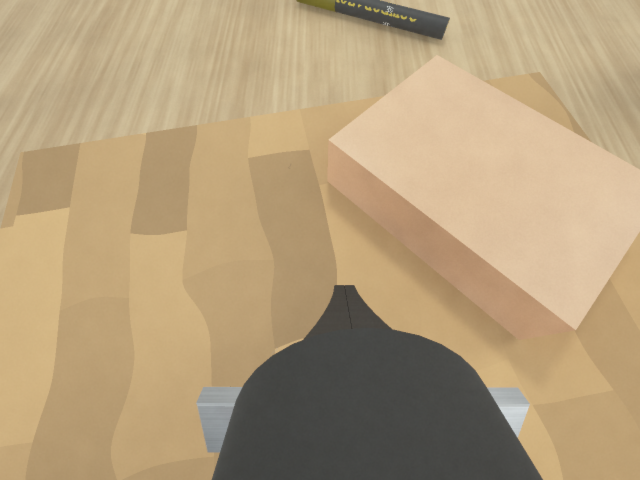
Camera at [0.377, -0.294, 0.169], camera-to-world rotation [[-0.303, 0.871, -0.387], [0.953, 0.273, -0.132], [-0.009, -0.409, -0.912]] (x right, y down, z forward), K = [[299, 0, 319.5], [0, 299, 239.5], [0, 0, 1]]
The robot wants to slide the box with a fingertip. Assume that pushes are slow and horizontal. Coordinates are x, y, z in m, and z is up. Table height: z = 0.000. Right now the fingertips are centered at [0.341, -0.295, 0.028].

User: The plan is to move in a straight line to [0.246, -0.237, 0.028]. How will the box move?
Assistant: It slides along with almost no turn.

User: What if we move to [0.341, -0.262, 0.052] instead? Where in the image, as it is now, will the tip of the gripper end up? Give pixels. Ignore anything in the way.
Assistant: [430, 304]

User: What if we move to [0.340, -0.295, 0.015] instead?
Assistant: [343, 297]

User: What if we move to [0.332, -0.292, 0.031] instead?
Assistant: [356, 275]
